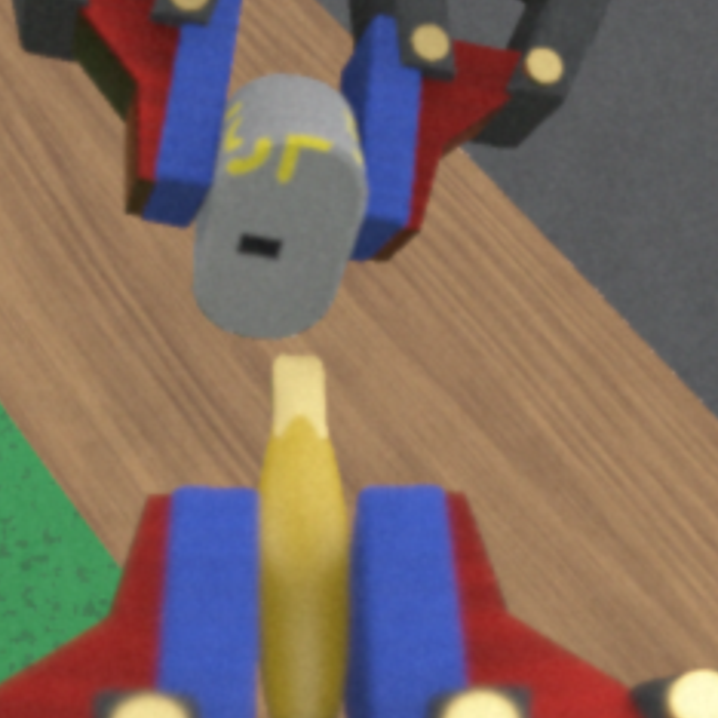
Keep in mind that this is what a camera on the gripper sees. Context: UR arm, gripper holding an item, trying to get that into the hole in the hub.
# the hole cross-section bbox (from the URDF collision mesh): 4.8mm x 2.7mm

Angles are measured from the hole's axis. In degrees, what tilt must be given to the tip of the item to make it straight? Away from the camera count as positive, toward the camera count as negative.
+7.6°

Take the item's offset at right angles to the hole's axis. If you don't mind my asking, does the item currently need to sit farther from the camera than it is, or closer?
farther

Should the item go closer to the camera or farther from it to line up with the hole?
Farther

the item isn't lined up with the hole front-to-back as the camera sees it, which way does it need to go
back, away from the camera

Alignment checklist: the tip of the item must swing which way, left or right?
left

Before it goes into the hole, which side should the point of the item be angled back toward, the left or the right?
It should be angled back toward the left.

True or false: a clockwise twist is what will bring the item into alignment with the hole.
True

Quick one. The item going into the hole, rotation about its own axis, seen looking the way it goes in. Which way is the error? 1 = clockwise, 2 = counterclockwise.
2

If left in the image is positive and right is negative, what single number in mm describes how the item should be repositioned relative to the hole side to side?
+3.0 mm

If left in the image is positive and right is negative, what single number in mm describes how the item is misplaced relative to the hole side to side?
-3.0 mm
